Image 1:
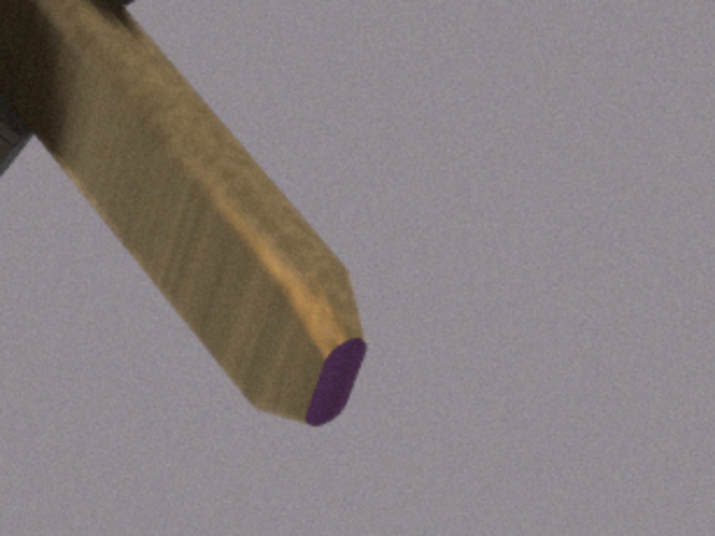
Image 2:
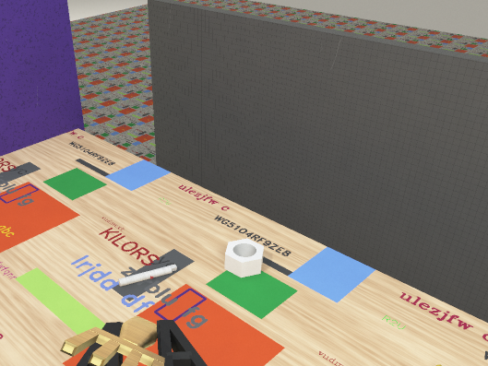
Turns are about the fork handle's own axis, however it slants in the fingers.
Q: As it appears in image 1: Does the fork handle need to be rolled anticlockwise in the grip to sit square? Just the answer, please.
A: no
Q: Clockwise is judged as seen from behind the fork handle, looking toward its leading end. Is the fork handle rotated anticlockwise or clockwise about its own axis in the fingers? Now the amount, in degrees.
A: 26° clockwise
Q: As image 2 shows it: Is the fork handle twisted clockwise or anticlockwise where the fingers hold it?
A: clockwise
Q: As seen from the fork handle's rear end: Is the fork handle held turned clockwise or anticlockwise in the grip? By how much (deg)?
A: 26° clockwise
